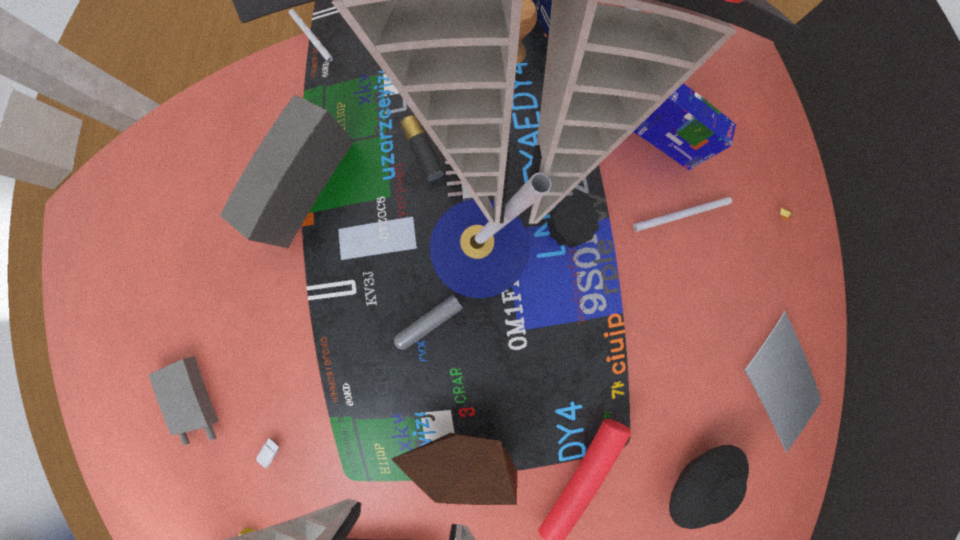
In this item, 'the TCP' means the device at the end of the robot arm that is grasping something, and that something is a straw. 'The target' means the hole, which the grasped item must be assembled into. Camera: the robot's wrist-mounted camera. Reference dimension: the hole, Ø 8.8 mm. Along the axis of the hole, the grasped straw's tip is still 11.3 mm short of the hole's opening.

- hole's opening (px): x=477, y=241
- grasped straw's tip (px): x=480, y=238
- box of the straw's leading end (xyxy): [475, 233, 485, 243]
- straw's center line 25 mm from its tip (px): x=488, y=231
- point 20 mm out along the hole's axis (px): x=477, y=236
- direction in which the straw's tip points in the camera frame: [-0.15, 0.05, 0.99]
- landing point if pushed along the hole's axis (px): x=480, y=241

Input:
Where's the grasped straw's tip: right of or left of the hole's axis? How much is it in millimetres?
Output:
2 mm right

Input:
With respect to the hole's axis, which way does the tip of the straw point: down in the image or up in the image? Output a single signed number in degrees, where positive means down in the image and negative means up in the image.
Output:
0

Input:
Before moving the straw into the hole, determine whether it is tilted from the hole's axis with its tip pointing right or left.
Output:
left
